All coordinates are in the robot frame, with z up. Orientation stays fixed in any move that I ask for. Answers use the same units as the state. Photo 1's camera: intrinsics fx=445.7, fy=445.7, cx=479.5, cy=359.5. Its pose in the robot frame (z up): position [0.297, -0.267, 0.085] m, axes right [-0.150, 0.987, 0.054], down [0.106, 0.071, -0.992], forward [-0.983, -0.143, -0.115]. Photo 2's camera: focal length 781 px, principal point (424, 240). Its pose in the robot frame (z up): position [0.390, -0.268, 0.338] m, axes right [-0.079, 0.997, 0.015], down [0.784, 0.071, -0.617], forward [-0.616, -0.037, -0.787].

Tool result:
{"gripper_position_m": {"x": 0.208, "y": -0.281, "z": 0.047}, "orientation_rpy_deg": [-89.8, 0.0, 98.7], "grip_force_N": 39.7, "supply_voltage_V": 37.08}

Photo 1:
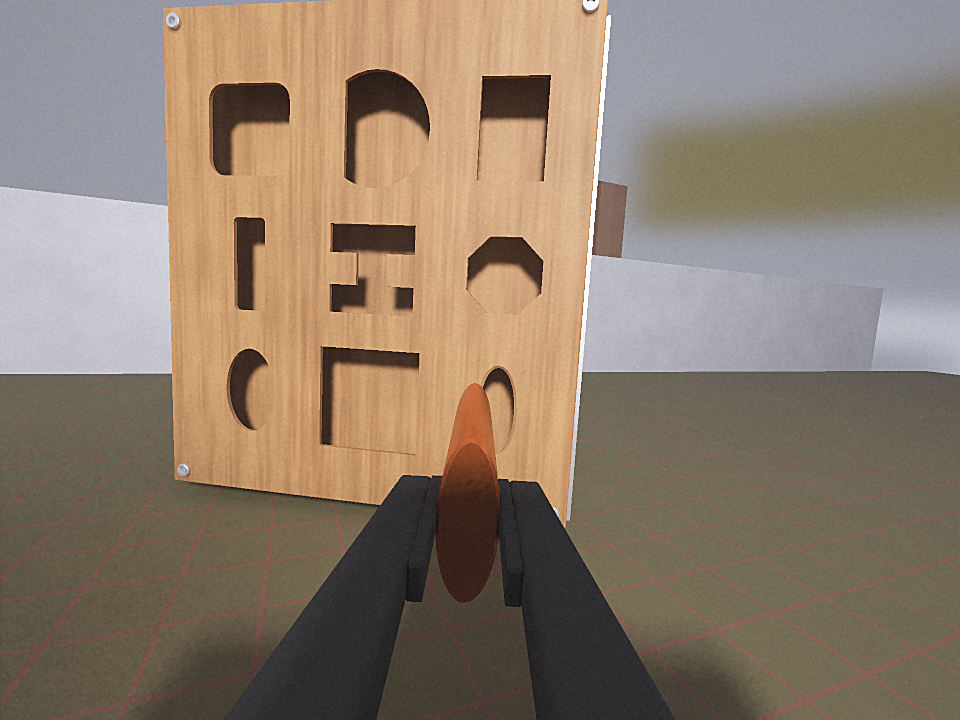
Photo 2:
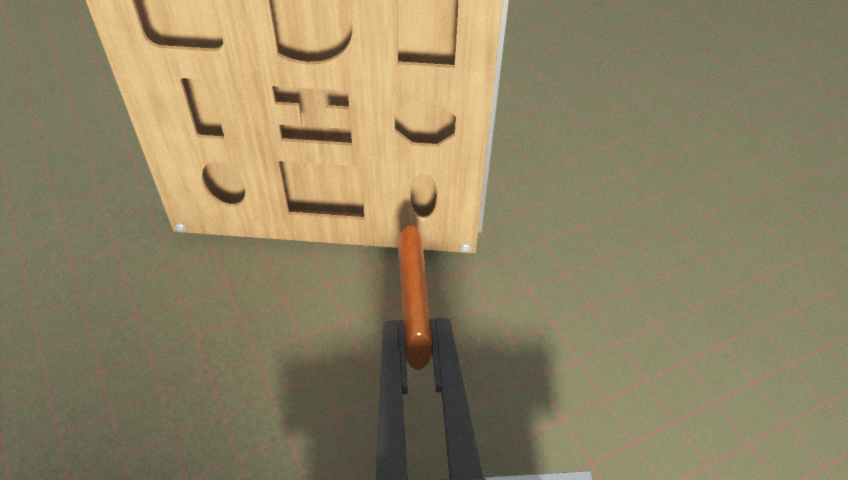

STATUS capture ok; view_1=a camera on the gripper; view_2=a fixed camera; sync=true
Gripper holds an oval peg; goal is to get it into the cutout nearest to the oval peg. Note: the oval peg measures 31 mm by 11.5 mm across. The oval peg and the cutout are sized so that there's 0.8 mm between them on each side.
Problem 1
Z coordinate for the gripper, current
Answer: 0.047 m
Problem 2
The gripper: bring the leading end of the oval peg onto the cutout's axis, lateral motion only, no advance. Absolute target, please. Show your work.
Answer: Now at {"x": 0.208, "y": -0.281, "z": 0.047}
Move by {"x": 0.000, "y": 0.004, "z": 0.000}
x: 0.208 + 0.000 = 0.208
y: -0.281 + 0.004 = -0.277
z: 0.047 + 0.000 = 0.047
Final answer: {"x": 0.208, "y": -0.277, "z": 0.047}
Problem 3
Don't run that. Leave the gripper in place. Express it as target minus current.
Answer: {"x": 0.000, "y": 0.000, "z": 0.000}
